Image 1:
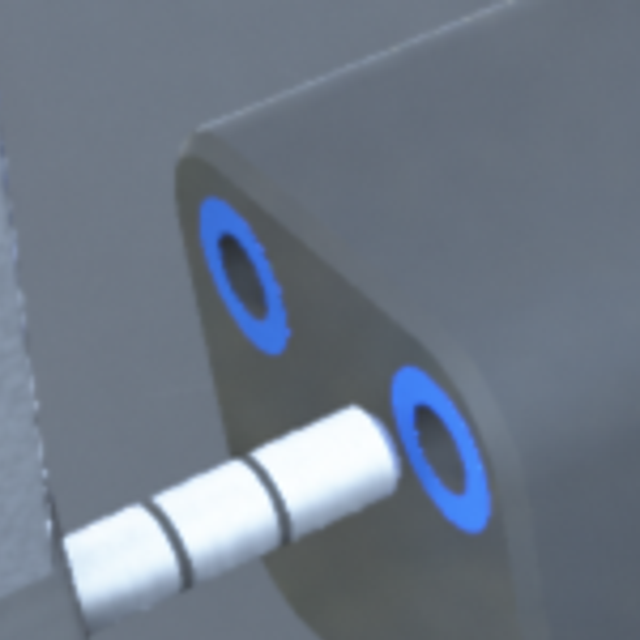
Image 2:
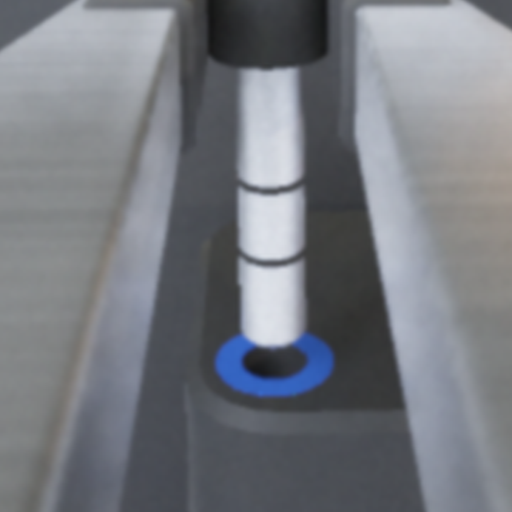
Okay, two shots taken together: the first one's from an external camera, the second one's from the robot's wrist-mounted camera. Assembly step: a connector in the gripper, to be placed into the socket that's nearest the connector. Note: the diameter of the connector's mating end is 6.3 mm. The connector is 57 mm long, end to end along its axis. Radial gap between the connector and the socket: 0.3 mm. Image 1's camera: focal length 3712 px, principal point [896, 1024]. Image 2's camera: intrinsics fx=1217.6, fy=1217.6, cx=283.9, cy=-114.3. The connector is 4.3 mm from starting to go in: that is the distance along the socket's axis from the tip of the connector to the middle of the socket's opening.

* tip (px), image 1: [381, 446]
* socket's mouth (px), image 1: [440, 449]
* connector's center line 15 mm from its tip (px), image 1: [189, 535]
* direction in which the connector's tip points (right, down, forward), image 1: [0.80, -0.46, 0.40]
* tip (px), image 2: [273, 335]
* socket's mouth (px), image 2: [274, 360]
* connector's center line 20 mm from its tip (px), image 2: [270, 148]
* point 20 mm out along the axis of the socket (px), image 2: [272, 178]
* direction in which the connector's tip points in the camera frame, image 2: [0.02, 0.98, 0.19]
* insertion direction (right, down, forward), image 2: [0.01, 0.98, 0.19]
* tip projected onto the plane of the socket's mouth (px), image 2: [274, 374]
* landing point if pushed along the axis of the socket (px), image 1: [436, 421]
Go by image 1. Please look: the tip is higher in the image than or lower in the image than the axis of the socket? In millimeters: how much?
1.9 mm higher
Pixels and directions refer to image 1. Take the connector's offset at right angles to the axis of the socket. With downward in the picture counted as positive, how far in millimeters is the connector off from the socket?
-1.9 mm
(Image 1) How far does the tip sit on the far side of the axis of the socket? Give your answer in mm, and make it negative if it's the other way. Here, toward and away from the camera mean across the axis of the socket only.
-1.6
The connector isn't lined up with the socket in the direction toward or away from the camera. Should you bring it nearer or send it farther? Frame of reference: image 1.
Farther
